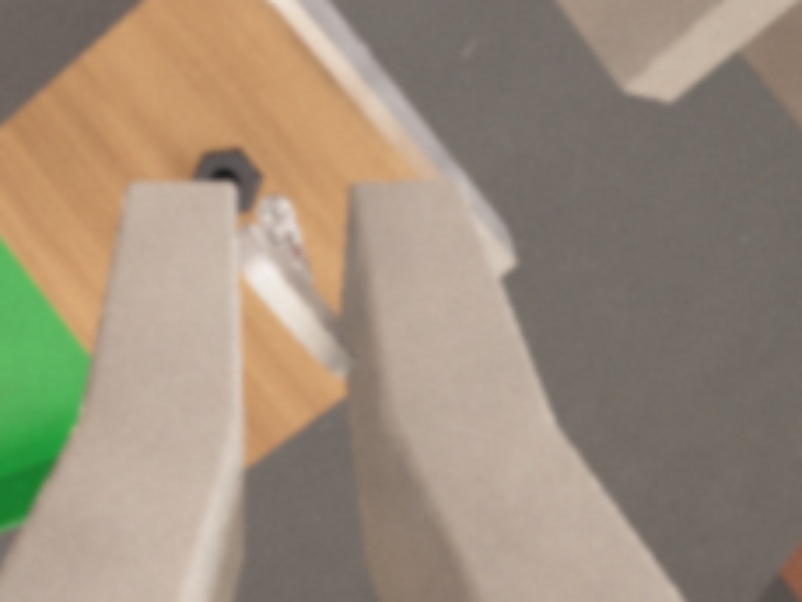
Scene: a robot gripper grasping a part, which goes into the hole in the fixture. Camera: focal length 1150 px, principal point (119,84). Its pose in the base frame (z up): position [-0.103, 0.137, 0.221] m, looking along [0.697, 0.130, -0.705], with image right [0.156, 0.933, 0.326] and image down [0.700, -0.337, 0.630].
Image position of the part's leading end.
(274,211)

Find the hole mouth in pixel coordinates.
(224,183)

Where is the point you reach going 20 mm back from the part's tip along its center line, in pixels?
(285,257)

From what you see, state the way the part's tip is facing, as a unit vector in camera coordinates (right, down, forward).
[0.08, -0.11, 0.99]

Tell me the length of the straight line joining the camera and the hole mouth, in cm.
17.1 cm

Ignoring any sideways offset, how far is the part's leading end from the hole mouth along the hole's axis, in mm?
Can't tell exactly when looking along the axis: roughly 26 to 44 mm. A side view would settle it.

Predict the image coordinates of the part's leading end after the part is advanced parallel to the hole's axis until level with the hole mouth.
(315,180)

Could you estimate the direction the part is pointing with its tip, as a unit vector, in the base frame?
[0.62, 0.24, -0.74]

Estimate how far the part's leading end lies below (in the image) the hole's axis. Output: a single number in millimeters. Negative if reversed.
-0.7

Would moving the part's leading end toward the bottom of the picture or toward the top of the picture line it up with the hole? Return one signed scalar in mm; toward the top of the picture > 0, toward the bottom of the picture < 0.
-0.7

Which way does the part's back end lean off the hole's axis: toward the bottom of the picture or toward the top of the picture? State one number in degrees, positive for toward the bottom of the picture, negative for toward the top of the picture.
6

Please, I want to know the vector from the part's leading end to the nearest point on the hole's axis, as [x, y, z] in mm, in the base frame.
[1.2, -11.7, -6.5]

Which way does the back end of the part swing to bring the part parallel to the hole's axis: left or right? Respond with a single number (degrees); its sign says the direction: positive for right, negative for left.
-12

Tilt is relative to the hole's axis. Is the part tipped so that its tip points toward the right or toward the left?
Its tip points toward the left.

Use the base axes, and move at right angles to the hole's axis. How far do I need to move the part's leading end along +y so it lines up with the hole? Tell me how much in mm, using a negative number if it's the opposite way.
-11.7
